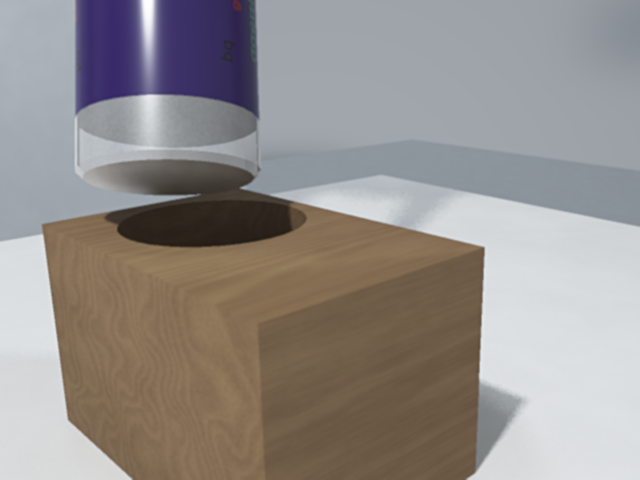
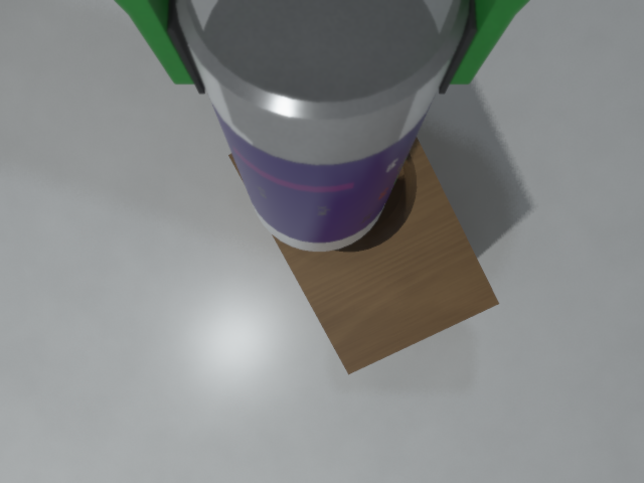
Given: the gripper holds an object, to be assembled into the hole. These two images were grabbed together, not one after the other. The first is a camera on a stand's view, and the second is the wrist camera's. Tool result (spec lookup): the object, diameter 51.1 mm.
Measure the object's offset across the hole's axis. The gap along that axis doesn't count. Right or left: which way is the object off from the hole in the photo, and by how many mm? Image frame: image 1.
Left, 11.2 mm

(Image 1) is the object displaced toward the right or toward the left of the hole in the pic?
toward the left

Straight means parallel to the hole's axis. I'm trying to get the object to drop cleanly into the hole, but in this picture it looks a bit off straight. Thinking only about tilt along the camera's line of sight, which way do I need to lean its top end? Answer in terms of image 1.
Toward the camera

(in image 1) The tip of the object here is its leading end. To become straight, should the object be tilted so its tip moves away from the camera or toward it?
It should be tilted so its tip moves away from the camera.

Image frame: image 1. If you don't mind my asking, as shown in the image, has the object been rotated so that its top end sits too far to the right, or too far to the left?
Its top end sits 3° too far to the right.

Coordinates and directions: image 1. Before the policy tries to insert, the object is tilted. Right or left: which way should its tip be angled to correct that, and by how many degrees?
Right, 3 degrees
